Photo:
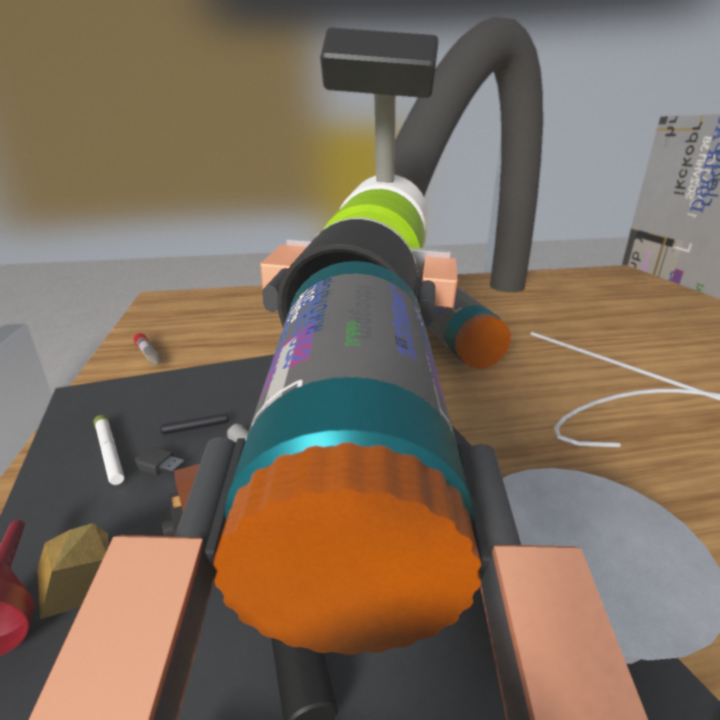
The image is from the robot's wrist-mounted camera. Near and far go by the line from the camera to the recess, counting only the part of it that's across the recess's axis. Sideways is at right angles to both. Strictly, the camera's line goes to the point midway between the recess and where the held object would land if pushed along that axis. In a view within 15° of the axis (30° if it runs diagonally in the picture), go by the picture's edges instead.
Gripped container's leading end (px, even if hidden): (355, 323)
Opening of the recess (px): (343, 312)
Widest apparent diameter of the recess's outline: 120 px
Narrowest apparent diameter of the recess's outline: 107 px
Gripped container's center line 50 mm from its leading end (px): (353, 389)
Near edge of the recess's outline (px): (365, 259)
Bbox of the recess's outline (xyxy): [285, 253, 403, 363]
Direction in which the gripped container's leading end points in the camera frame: [0.00, -0.51, 0.86]
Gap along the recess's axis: 29 mm
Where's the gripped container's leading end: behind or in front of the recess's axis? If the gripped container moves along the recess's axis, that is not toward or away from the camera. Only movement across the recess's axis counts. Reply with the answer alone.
In front
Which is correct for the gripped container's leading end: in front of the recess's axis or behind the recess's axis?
In front
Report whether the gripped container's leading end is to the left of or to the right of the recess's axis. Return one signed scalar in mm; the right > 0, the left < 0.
7
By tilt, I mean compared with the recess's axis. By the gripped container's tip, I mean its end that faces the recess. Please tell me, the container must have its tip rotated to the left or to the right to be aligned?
To the right.
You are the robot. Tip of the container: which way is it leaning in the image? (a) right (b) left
b
